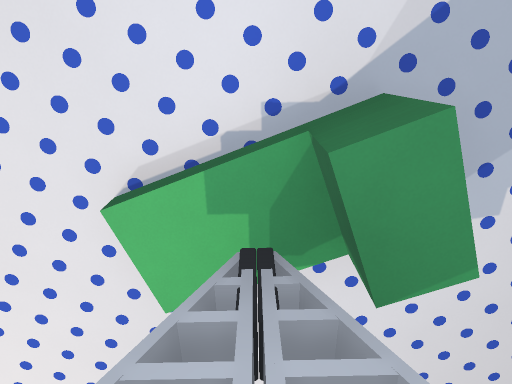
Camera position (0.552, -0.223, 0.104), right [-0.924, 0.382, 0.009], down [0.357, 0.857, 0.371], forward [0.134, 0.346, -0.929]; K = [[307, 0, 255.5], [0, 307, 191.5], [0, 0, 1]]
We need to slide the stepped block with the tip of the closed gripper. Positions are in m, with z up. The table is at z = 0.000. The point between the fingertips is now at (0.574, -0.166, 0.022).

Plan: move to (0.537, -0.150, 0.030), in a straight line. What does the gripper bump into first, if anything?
The stepped block

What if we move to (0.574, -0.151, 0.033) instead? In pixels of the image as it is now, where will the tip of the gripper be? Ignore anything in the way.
(276, 334)
